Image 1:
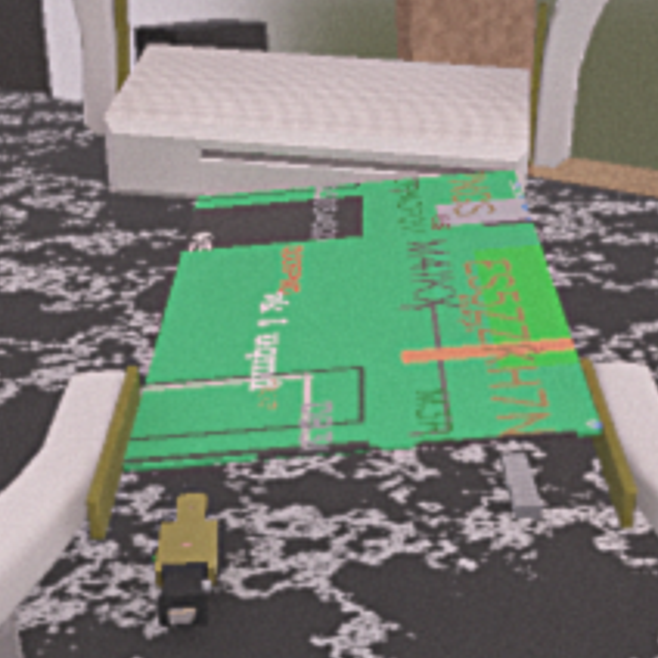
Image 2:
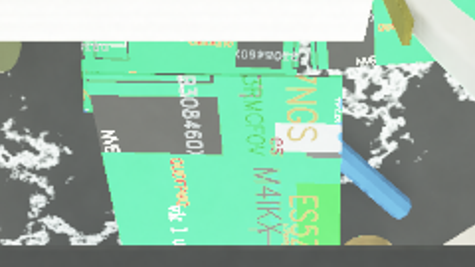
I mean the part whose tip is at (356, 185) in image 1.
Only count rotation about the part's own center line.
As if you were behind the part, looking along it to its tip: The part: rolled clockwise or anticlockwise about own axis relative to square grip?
anticlockwise
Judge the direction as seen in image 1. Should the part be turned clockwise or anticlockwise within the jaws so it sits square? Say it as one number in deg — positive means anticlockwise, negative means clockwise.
-4
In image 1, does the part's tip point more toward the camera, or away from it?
away
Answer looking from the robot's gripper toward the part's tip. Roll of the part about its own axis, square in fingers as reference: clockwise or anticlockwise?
anticlockwise
